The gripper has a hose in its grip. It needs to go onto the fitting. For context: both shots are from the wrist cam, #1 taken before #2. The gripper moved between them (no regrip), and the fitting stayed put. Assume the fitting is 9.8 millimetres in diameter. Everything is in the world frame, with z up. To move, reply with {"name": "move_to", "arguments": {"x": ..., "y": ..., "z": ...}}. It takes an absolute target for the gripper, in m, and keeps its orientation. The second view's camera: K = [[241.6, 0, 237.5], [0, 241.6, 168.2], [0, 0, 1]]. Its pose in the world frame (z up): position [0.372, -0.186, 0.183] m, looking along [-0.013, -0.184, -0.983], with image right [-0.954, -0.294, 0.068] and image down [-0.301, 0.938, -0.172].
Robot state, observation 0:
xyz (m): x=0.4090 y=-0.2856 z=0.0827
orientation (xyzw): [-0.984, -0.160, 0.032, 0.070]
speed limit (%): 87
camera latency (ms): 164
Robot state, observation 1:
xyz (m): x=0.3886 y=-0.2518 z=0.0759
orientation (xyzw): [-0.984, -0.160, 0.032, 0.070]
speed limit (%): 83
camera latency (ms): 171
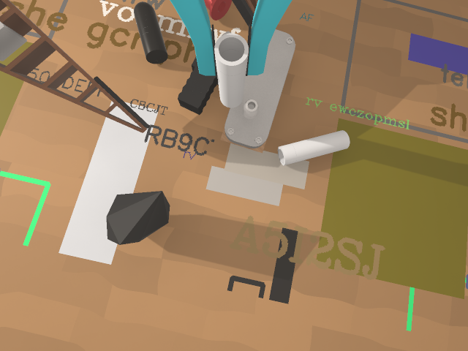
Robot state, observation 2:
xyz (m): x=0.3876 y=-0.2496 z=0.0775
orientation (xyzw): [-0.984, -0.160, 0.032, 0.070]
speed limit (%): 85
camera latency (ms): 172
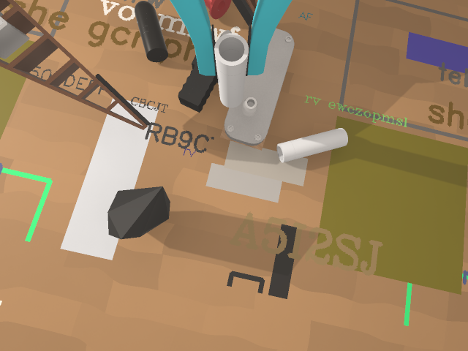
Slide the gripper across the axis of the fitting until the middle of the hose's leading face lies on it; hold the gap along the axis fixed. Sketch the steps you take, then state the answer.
Now at x=0.3876 y=-0.2496 z=0.0775
Move by x=-0.0119 y=-0.0035 z=0.0004
x: 0.3876 - 0.0119 = 0.3757
y: -0.2496 - 0.0035 = -0.2531
z: 0.0775 + 0.0004 = 0.0779
=> {"name": "move_to", "arguments": {"x": 0.3757, "y": -0.2531, "z": 0.0779}}
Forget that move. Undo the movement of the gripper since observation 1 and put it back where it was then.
{"name": "move_to", "arguments": {"x": 0.3886, "y": -0.2518, "z": 0.0759}}
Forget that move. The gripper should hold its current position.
{"name": "move_to", "arguments": {"x": 0.3876, "y": -0.2496, "z": 0.0775}}
